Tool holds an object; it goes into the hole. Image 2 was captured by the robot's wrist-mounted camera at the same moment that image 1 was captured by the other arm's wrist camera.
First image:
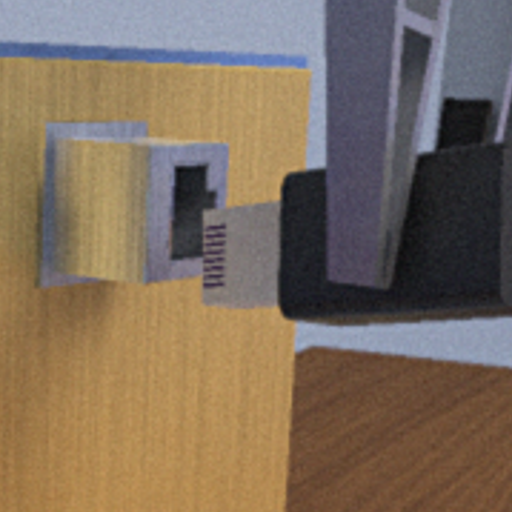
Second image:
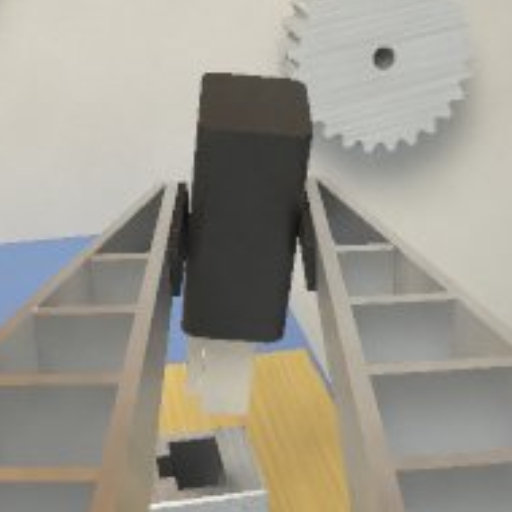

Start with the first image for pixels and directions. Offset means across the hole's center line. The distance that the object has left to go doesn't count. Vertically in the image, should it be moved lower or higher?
Higher

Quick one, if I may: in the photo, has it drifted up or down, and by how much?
Down, 5.6 mm

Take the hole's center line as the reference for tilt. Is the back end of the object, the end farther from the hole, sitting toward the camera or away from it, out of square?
Toward the camera

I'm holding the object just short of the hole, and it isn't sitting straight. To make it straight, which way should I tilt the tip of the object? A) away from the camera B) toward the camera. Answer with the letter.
B

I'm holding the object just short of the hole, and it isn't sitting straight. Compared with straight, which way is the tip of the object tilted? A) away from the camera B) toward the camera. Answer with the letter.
A

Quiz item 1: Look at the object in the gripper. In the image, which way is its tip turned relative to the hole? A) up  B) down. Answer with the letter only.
B

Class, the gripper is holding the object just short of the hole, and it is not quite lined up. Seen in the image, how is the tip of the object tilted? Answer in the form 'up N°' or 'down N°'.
down 10°

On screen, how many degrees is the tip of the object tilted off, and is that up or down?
10°, down

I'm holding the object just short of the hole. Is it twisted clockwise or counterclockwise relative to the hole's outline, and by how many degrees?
Clockwise, 10 degrees.

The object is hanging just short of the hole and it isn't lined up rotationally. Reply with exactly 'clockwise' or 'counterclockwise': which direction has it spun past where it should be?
clockwise

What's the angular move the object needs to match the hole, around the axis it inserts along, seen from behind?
10 degrees counterclockwise

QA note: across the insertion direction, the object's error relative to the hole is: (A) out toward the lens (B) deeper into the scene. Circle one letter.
A

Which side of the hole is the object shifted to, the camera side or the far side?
The camera side, 4.4 mm.
